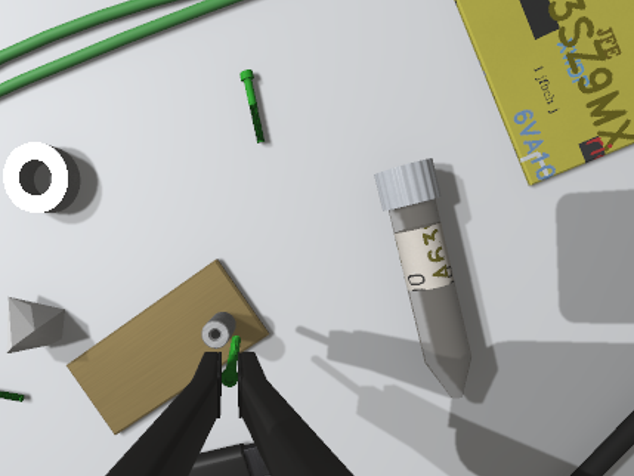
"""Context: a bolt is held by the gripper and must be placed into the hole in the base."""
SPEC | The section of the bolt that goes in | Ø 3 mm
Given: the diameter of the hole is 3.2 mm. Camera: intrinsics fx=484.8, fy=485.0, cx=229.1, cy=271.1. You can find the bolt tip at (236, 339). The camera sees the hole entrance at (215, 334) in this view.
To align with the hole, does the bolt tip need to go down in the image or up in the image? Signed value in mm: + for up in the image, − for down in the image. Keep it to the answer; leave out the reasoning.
-0.6
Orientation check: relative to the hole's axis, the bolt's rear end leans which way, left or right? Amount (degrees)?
3° right
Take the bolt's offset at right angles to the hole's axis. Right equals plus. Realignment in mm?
-8.2 mm
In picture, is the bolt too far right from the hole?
Yes
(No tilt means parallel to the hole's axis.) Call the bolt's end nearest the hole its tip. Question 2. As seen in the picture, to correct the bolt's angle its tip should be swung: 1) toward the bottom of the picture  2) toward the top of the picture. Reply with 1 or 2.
1
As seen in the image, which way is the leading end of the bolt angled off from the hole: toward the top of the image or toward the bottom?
top
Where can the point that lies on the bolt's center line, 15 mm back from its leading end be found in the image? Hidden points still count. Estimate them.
(232, 362)
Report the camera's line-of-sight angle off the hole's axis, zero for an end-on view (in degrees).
17
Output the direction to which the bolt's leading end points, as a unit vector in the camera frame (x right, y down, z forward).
[0.09, -0.32, 0.94]
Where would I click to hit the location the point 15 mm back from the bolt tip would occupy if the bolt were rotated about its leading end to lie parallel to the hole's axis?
(229, 351)
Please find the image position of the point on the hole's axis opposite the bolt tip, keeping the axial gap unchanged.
(211, 340)
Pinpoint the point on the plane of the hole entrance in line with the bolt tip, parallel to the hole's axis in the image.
(239, 333)
